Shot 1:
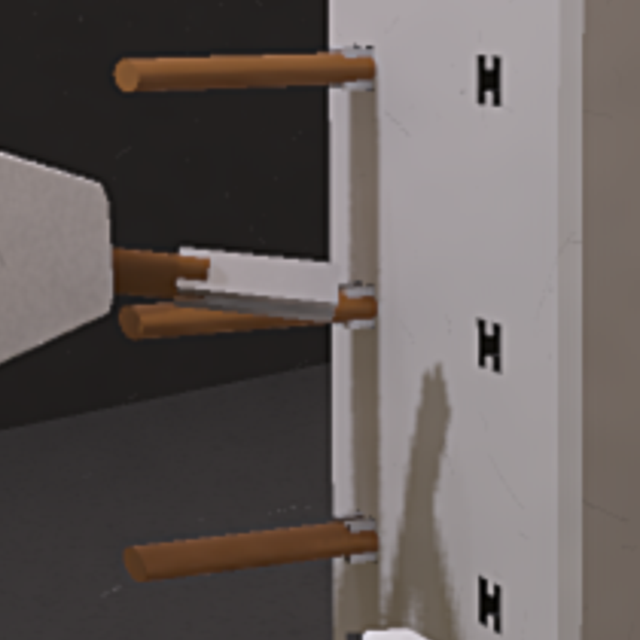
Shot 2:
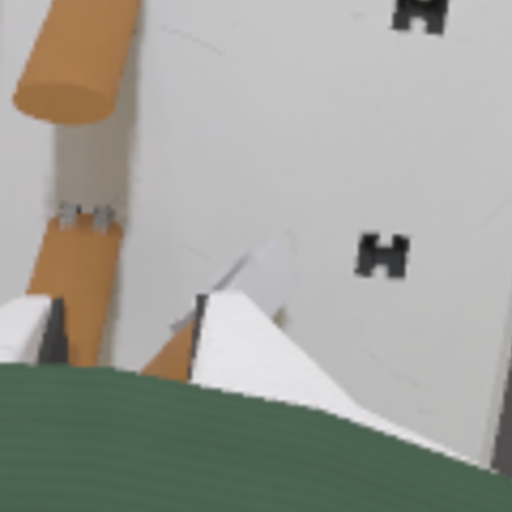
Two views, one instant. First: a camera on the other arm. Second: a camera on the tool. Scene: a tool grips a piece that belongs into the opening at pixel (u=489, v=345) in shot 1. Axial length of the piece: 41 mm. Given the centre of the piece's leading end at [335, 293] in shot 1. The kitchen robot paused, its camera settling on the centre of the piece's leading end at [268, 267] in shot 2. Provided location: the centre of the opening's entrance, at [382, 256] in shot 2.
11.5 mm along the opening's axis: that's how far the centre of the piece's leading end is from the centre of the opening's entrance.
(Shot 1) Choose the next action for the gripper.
Tilt the piece's tail end 10 degrees down in the image and 17 degrees closer to the camera, pivoting on its tip. Twist it 34 degrees clockwise, as seen from its tail end. Shift the piece 6 mm down in the image and 10 mm closer to the camera. Then slide it straight in.
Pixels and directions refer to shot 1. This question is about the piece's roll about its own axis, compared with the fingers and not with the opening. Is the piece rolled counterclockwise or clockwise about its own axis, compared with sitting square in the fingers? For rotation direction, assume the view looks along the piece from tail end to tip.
Counterclockwise
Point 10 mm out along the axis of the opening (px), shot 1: [398, 353]
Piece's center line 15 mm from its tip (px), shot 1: [188, 278]
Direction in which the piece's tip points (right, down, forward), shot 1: [0.99, 0.11, 0.09]
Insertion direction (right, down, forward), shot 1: [0.92, -0.05, 0.38]
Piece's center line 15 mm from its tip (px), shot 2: [210, 334]
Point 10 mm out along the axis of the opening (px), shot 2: [388, 312]
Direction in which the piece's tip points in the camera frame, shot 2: [0.24, -0.17, 0.96]
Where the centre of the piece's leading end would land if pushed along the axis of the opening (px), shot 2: [270, 204]
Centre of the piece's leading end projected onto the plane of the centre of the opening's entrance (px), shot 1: [436, 285]
